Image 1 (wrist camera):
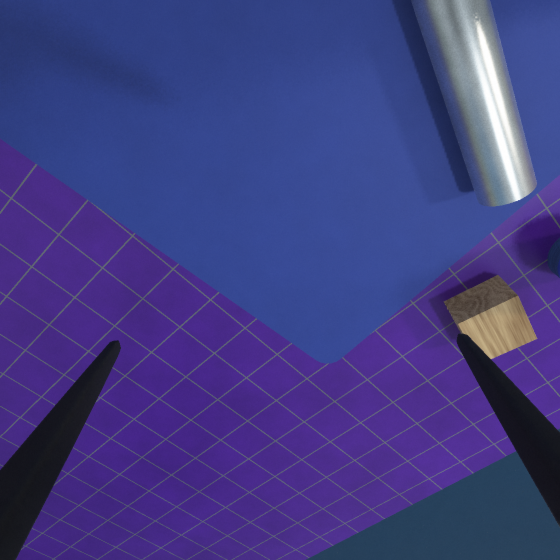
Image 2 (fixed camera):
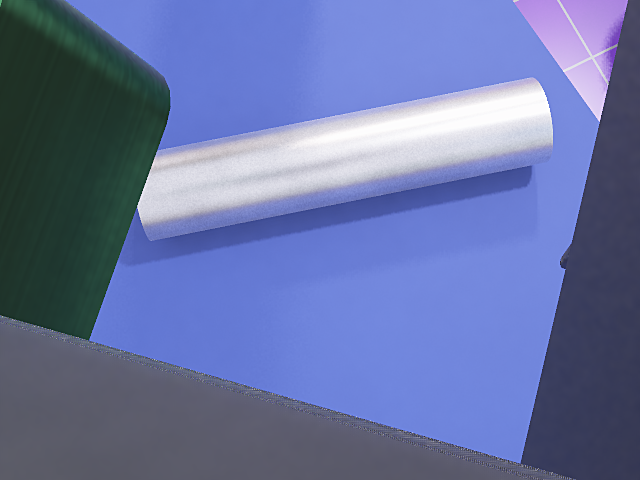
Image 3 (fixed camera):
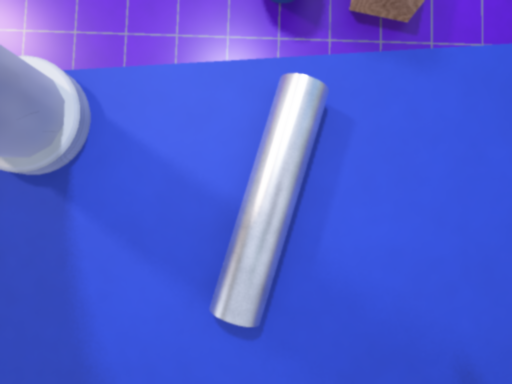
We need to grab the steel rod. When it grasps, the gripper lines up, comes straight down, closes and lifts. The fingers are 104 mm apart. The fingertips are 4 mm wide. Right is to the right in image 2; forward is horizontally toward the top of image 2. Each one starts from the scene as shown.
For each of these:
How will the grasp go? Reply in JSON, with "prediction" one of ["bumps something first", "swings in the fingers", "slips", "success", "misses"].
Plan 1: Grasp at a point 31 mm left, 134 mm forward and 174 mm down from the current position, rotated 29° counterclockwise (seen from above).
{"prediction": "slips"}
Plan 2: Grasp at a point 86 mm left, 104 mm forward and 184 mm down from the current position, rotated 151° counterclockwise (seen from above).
{"prediction": "bumps something first"}
